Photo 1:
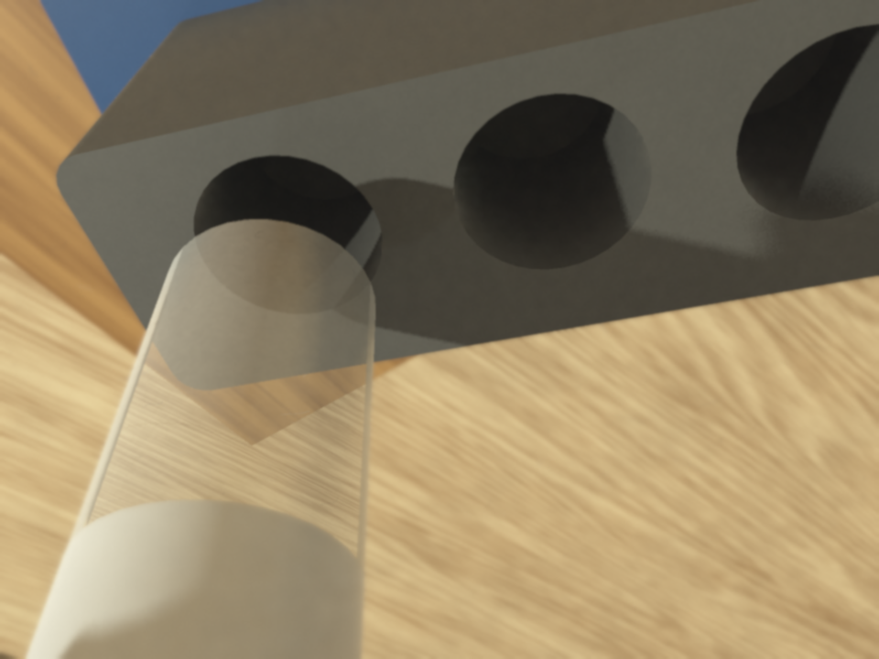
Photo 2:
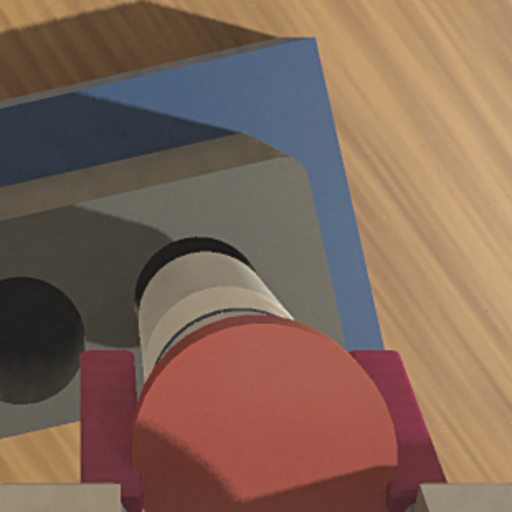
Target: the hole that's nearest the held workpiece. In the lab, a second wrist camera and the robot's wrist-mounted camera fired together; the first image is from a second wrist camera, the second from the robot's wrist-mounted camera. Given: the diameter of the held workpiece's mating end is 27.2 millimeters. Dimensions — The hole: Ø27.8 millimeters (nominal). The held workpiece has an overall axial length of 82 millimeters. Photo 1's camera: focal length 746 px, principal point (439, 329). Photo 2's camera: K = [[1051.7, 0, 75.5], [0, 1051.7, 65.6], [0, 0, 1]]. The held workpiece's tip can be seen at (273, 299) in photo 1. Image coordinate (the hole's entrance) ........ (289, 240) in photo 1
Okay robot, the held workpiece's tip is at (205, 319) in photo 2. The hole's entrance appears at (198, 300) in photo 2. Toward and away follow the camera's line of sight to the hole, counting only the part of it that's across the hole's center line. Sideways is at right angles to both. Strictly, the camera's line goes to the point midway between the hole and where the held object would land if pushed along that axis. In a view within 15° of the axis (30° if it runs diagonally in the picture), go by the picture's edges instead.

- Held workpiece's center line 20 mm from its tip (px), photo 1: (251, 414)
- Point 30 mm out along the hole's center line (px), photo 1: (249, 380)
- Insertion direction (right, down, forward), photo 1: [0.00, -0.64, 0.77]
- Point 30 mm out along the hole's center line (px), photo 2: (217, 340)
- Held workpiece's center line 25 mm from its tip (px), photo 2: (218, 348)
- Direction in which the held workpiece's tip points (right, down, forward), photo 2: [0.04, 0.03, 1.00]
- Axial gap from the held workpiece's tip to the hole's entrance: 14.5 mm
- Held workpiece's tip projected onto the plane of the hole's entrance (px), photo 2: (197, 301)
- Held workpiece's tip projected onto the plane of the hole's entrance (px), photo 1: (290, 240)
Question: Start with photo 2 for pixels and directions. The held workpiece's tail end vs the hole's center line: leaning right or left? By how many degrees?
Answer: 0 deg
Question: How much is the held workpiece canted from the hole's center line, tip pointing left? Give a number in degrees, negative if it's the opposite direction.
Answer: 0
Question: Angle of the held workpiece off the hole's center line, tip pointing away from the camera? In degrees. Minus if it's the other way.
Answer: +4
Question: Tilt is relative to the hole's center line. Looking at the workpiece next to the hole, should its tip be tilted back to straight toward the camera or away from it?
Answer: Its tip should be tilted back toward the camera.
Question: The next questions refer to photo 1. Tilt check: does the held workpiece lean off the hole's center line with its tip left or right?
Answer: Left
